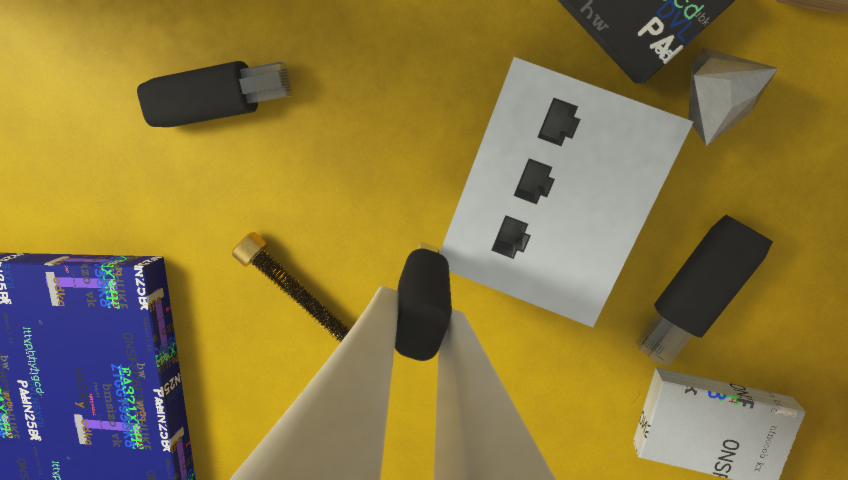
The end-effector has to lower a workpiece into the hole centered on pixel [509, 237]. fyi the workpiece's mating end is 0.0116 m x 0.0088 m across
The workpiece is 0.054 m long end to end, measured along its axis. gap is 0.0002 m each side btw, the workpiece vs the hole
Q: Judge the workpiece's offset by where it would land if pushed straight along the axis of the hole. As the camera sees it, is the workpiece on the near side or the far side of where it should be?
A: the far side

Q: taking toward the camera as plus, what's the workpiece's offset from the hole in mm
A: -16 mm

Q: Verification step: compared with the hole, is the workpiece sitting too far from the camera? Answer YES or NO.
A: YES

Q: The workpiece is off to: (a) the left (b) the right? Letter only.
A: a

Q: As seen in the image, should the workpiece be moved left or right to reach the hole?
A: Right

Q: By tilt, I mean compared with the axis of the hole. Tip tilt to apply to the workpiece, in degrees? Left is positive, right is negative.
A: -8°

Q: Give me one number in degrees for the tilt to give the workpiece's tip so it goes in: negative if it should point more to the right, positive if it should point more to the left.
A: -8°
